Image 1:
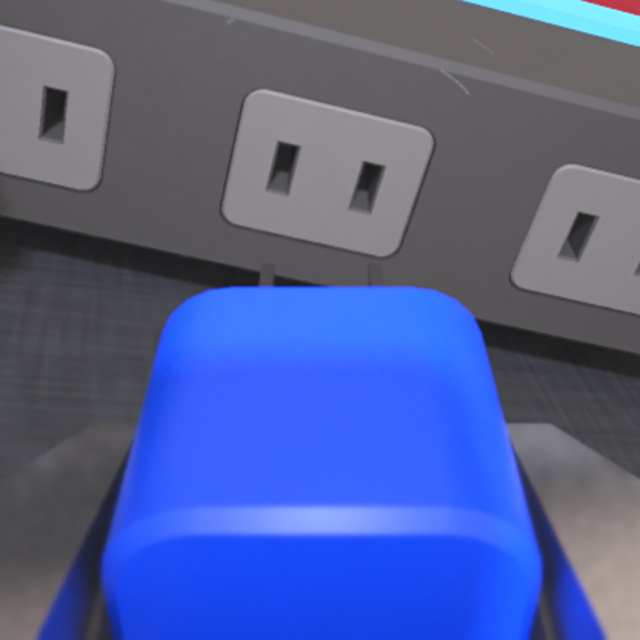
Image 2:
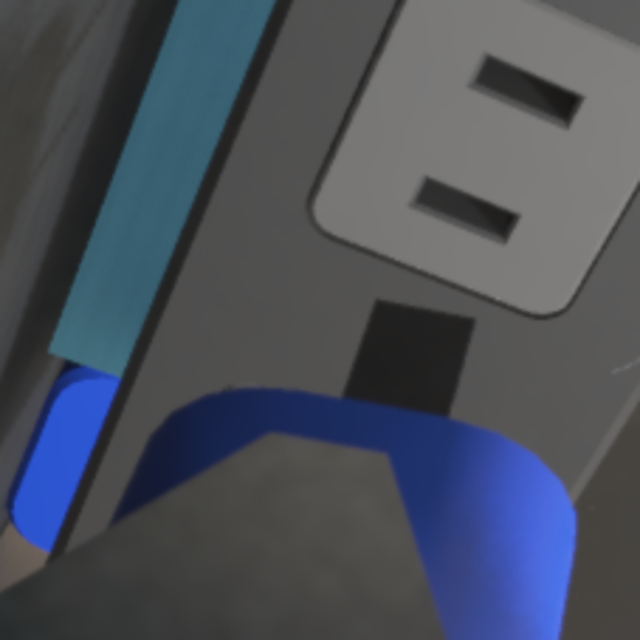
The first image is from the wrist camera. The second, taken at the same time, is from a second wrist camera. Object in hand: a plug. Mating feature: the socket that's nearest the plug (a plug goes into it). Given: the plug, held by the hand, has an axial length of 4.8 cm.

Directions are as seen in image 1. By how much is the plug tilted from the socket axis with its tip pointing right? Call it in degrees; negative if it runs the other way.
-1

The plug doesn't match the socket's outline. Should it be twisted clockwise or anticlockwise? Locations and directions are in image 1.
clockwise

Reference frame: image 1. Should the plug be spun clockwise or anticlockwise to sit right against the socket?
clockwise

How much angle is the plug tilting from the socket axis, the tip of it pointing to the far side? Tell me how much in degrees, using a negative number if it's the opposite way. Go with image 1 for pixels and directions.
-1

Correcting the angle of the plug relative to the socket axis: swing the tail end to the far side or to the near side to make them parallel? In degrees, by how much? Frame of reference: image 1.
Near side, 1°

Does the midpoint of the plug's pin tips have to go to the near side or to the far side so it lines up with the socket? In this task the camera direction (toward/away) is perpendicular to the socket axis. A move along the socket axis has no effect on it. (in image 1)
Near side
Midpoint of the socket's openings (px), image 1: (325, 178)
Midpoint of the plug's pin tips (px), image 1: (321, 284)
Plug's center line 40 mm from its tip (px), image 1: (321, 548)
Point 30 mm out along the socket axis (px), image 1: (323, 287)
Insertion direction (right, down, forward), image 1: [0.01, -0.52, 0.85]
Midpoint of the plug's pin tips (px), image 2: (414, 386)
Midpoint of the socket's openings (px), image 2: (494, 152)
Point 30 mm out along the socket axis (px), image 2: (422, 415)
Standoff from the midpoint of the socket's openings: 27.7 mm
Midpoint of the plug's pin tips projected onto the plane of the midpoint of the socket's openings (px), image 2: (483, 147)
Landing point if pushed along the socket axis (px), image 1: (323, 184)
